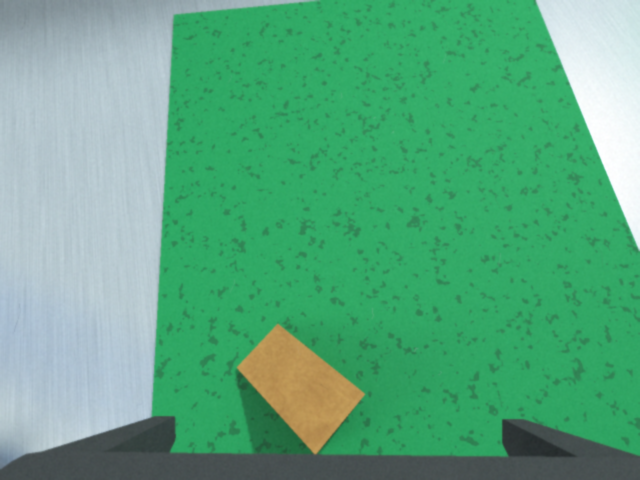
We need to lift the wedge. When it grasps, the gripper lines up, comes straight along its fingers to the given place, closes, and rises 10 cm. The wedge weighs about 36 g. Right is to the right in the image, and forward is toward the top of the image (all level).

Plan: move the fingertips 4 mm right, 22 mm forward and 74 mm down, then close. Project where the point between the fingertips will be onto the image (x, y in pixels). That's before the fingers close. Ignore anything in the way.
[343, 380]

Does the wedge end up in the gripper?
No.

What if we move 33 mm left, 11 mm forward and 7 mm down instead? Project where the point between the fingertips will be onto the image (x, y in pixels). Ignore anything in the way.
[239, 393]

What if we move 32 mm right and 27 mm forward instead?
[430, 340]

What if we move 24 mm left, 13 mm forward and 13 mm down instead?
[266, 388]

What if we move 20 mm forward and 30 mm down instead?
[335, 373]

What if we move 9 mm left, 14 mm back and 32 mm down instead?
[312, 471]

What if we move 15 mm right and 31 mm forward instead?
[381, 328]

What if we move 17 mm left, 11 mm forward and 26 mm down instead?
[289, 397]
